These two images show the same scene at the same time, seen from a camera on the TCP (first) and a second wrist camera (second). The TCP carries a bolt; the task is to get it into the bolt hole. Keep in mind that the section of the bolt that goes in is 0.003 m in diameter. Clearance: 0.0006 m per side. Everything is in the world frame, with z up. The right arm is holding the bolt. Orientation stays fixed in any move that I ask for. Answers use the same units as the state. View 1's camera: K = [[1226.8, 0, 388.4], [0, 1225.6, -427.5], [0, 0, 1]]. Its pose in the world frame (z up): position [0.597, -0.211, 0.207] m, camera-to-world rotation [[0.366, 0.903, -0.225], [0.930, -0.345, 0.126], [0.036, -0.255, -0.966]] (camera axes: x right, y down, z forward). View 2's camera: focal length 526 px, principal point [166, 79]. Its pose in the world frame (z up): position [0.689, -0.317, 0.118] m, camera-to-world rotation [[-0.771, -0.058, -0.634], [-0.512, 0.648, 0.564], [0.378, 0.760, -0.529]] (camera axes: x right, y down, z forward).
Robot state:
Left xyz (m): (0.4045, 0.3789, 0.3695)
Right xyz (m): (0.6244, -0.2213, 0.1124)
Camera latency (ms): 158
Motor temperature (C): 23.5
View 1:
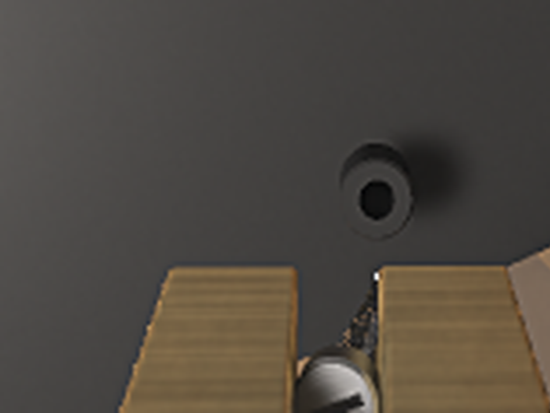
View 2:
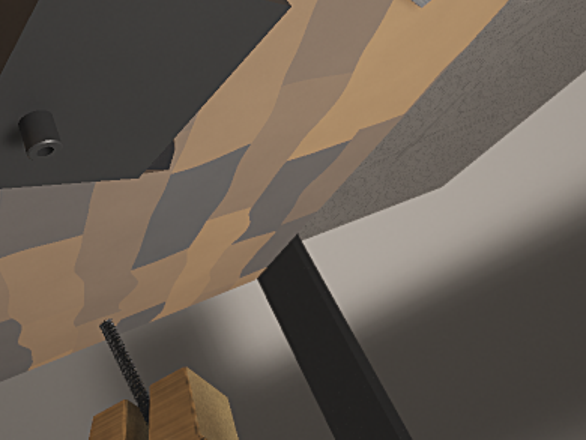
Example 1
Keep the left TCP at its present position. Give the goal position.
(0.4045, 0.3789, 0.3695)
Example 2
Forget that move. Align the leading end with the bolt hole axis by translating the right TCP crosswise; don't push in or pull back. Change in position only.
(0.0023, -0.0011, 0.0000)
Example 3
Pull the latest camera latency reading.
158 ms
